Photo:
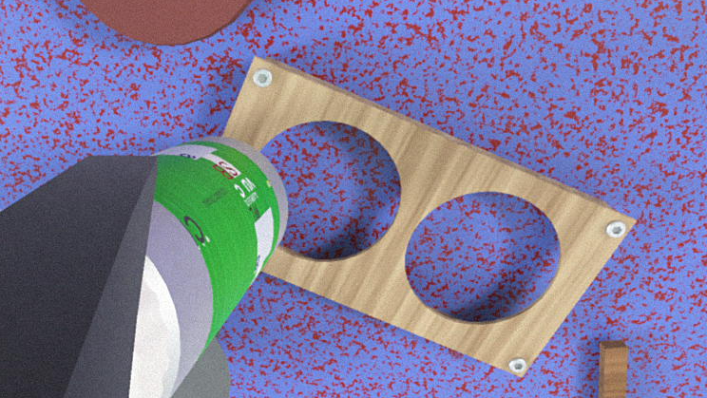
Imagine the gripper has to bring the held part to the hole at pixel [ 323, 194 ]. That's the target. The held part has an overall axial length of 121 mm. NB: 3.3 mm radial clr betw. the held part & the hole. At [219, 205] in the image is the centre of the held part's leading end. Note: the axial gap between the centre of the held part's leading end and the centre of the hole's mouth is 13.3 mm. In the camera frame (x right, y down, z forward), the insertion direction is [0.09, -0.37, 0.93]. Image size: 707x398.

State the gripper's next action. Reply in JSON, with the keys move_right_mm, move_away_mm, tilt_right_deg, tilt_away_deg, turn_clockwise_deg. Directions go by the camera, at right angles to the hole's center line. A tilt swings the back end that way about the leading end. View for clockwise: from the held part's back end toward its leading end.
{"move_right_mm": 35.7, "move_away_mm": -6.6, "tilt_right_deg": 9, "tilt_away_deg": 10, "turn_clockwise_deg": 0}
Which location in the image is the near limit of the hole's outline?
[340, 122]
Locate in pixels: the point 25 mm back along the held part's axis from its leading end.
[196, 223]
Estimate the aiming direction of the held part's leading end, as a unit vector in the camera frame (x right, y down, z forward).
[0.22, -0.17, 0.96]
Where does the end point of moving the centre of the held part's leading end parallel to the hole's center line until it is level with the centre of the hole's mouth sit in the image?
[225, 190]
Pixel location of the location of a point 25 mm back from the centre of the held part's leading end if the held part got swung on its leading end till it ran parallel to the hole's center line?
[206, 238]
